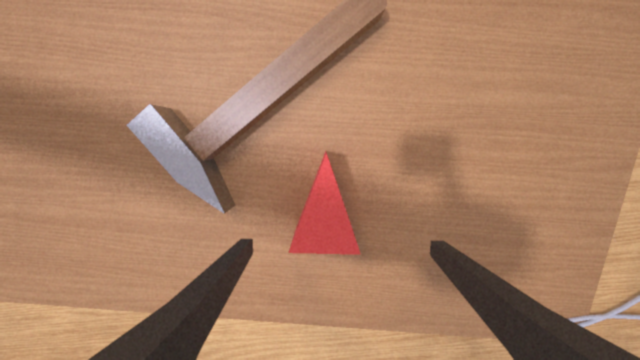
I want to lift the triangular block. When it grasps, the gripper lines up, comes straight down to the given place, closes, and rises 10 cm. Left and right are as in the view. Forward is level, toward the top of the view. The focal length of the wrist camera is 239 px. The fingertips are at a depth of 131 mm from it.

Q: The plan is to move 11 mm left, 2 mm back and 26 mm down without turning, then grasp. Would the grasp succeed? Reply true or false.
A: true

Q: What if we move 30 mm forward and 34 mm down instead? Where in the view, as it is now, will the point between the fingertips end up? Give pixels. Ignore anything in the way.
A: [338, 181]

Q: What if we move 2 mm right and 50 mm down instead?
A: [339, 216]
